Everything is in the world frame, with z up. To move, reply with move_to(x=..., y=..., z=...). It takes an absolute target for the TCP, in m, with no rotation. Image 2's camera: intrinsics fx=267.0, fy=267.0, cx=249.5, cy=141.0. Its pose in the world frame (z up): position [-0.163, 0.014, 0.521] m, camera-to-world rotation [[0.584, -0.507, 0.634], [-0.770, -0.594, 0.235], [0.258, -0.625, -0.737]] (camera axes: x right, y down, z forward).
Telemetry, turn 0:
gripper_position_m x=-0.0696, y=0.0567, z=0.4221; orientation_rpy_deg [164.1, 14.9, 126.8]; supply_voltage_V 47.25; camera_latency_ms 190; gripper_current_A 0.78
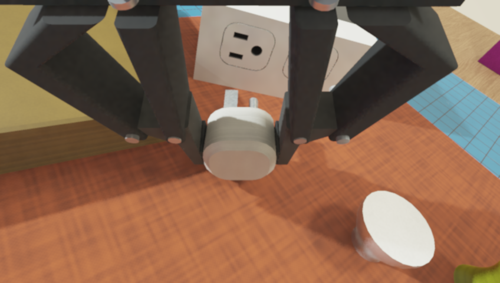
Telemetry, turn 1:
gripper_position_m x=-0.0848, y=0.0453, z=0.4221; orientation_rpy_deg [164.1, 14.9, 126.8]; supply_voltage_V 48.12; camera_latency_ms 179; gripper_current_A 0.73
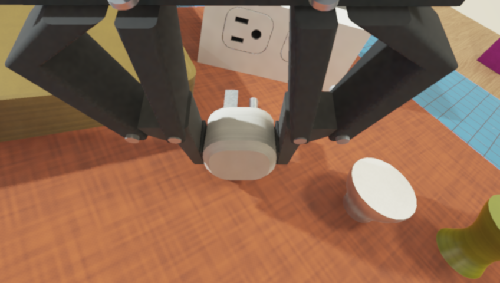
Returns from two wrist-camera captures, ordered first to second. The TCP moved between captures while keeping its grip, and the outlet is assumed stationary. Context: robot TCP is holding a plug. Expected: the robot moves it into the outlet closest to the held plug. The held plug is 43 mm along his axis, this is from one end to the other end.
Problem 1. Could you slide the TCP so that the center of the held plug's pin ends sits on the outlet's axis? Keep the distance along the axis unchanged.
move_to(x=-0.0851, y=0.0457, z=0.4324)
